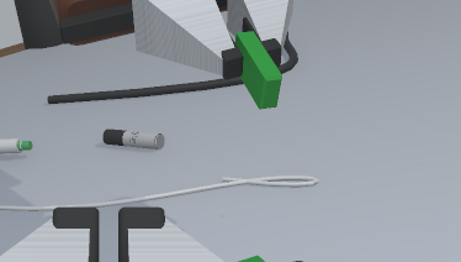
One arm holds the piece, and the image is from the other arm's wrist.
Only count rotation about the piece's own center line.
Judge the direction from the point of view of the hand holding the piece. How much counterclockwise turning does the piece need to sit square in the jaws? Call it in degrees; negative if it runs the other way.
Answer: -7
